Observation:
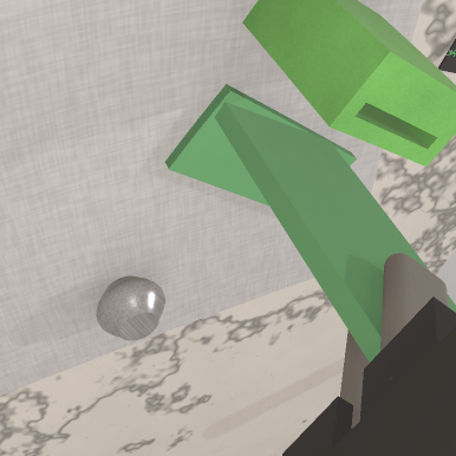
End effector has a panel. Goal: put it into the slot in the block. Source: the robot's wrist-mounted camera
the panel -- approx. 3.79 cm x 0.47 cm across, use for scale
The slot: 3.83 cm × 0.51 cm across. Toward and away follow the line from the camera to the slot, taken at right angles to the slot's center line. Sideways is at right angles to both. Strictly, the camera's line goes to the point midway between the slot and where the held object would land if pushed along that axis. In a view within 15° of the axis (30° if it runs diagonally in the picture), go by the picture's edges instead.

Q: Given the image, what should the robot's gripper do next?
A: Shift the panel 26.5 mm right and 35.9 mm farther from the camera. Then push it straight in.
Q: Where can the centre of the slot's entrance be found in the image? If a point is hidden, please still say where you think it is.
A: (399, 127)
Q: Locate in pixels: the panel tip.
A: (276, 129)
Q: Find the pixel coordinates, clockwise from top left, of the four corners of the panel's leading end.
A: (224, 101), (330, 140), (319, 153), (214, 116)
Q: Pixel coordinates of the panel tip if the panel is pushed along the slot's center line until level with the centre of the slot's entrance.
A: (273, 125)
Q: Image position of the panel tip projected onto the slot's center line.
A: (402, 131)
